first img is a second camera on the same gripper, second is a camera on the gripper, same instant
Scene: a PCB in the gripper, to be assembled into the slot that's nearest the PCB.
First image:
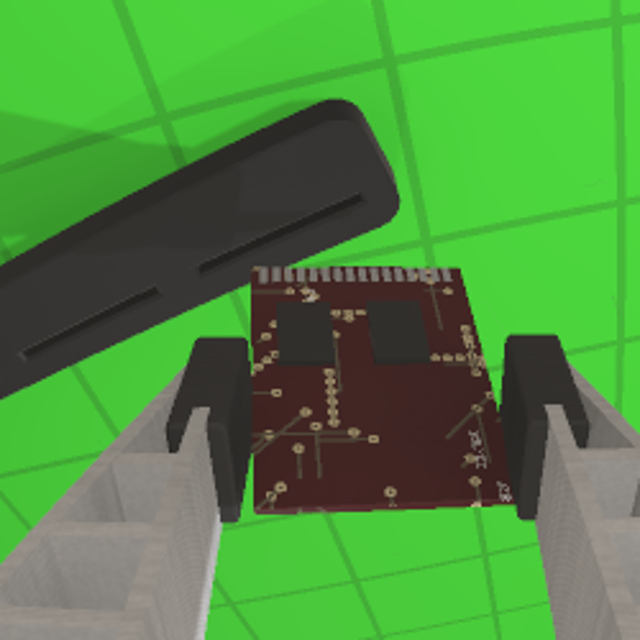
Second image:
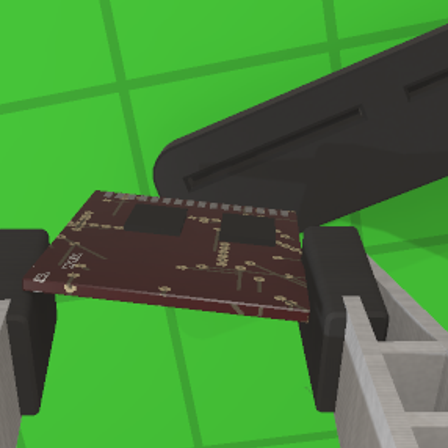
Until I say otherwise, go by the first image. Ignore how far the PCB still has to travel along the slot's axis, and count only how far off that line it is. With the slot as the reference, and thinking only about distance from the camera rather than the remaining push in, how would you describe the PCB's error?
Closer to the camera than the target

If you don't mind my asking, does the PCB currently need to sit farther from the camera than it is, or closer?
farther

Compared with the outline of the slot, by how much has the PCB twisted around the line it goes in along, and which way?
Clockwise, 29°.

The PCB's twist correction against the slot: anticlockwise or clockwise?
The twist correction is anticlockwise.

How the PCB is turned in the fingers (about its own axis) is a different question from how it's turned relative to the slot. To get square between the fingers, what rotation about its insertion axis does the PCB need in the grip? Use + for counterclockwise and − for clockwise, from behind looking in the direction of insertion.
5°

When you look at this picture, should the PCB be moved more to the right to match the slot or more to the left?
left

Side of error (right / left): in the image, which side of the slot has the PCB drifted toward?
Right
